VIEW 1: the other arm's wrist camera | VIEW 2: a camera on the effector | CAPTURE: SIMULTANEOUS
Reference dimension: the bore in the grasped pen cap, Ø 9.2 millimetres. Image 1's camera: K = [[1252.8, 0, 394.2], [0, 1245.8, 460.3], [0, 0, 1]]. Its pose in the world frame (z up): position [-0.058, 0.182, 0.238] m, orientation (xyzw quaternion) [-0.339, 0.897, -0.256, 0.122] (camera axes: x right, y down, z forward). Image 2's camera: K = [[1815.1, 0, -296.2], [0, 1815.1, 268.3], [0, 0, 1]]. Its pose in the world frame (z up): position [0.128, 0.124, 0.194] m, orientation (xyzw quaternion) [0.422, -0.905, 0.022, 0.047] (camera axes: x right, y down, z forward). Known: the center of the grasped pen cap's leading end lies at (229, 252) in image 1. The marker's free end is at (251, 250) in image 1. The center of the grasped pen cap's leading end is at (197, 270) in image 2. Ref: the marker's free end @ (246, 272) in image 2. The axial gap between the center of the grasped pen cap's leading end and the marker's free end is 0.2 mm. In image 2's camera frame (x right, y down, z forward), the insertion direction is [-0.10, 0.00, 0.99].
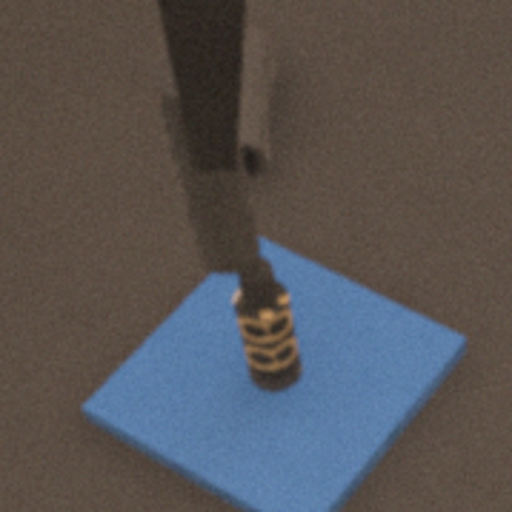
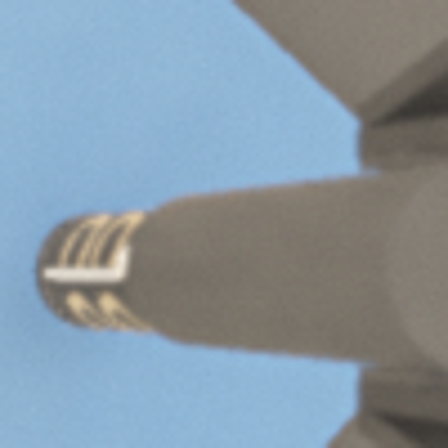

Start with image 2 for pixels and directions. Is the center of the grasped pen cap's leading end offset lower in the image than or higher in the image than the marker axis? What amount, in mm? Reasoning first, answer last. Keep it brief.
Leading end at (197, 270), marker at (246, 272)
Gap along the axis ≈ 0.2 mm
Pushed straight on, it lands at (196, 270)
Its miss has a component of 1.7 px toward the top of the picture
Scale that way ≈ 11.92 px/mm
Offset = 1.7 / 11.92 = 0.1 mm
Answer: higher, 0.1 mm

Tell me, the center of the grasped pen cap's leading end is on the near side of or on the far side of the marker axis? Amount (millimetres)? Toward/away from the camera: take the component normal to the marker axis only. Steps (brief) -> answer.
Image 2: leading end at (197, 270), marker at (246, 272)
Image 1: leading end at (229, 252), marker at (251, 250)
Let g be the gap along the axis, d the offset away from image 2's camera, and s the offset downward in image 2
s ≈ -0.1 mm
In image 2 it looks -4.0 mm out along the axis: 0.38 g + 0.92 d = -4.0
In image 1 it looks 0.5 mm out along the axis: 0.69 g - 0.06 d - 0.73 s = 0.5
Solving: g = 0.2 mm, d = -4.4 mm
Answer: near side, 4.4 mm
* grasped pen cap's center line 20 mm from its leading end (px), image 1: (213, 181)
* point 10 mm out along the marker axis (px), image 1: (243, 216)
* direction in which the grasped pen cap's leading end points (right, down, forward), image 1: [0.05, 0.54, 0.84]
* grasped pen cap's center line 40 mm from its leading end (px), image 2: (439, 268)
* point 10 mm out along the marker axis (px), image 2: (297, 272)
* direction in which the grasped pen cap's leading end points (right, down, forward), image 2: [-0.10, 0.00, 0.99]
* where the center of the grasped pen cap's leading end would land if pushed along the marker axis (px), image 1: (229, 252)

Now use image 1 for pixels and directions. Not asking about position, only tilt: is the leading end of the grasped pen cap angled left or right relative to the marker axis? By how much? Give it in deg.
0°
